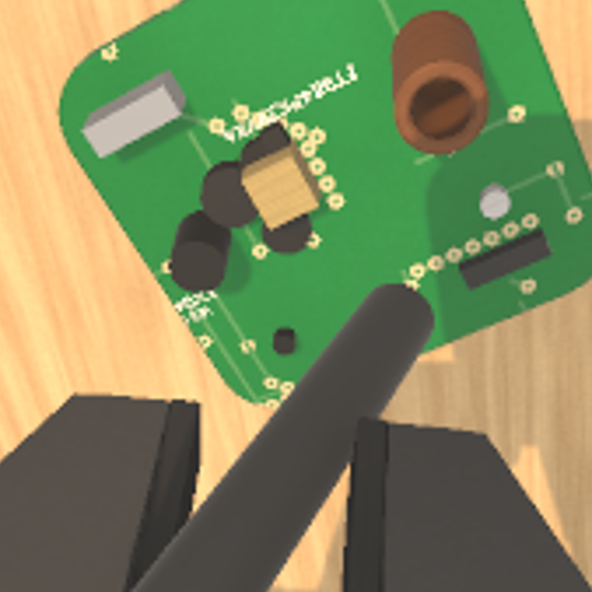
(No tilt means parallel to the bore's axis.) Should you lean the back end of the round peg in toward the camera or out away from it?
away

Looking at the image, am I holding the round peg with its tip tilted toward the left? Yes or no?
No

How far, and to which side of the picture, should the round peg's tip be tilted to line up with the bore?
16.7° to the left

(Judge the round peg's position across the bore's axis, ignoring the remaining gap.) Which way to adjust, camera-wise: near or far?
Near.

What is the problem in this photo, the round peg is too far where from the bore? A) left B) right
A

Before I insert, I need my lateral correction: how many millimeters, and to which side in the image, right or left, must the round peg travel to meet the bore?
5.1 mm, right

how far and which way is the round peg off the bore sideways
5.1 mm left
